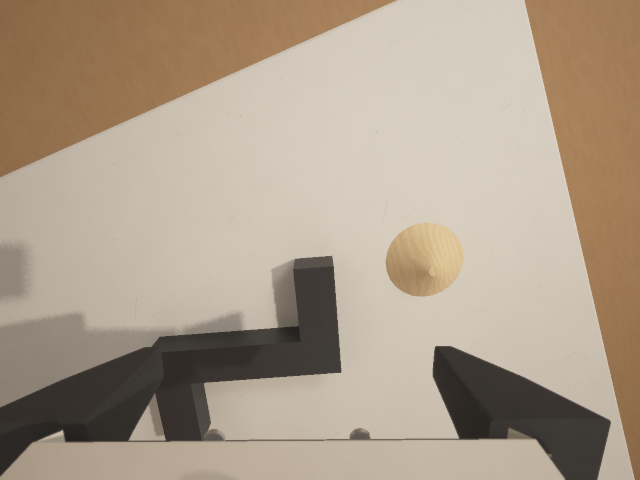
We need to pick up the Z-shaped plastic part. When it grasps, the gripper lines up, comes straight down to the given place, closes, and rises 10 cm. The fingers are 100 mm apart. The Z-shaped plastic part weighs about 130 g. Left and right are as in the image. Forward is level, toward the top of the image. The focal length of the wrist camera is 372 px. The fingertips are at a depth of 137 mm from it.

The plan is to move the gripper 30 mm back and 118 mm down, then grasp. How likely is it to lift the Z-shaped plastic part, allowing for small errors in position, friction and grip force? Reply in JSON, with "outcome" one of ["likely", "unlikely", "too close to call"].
{"outcome": "likely"}

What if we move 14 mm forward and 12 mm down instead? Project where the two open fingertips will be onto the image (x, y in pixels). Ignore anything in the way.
[170, 312] and [427, 311]

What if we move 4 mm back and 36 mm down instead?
[194, 324] and [409, 323]

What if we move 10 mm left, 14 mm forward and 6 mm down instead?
[137, 320] and [403, 319]

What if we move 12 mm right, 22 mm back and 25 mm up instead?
[175, 467] and [487, 465]

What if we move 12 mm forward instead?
[158, 331] and [436, 330]

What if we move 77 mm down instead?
[216, 284] and [392, 283]

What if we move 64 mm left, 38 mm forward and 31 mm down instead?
[29, 241] and [267, 240]
